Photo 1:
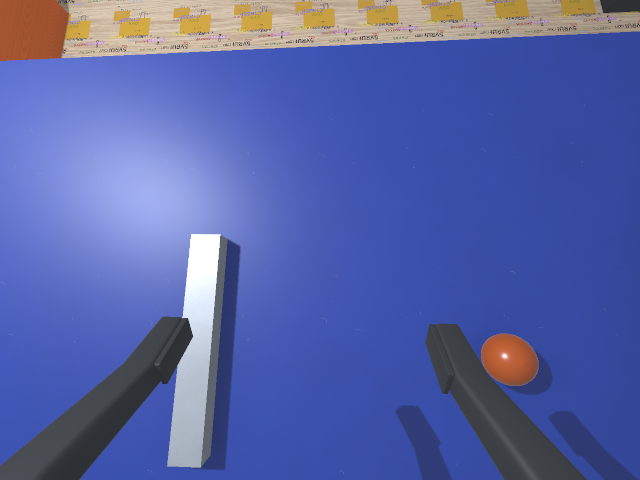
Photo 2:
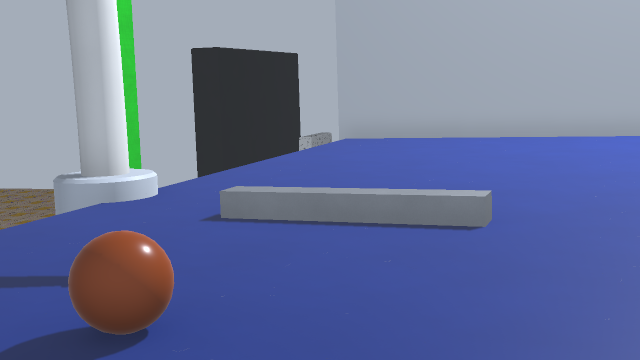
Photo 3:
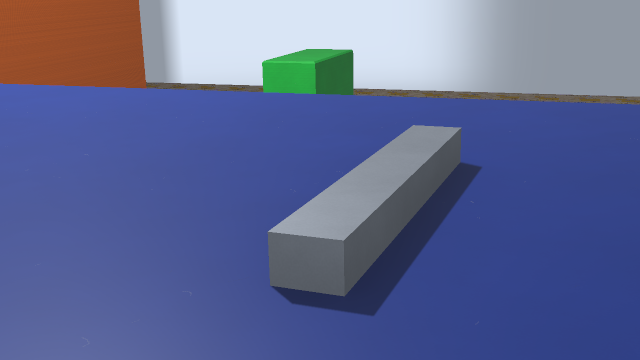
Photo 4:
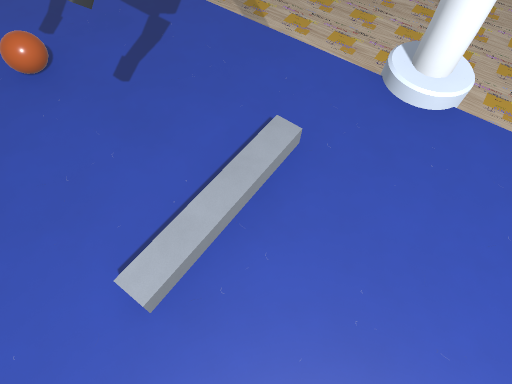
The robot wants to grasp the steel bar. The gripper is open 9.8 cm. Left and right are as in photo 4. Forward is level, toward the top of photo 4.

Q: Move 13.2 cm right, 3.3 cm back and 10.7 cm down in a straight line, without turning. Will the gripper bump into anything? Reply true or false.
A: false
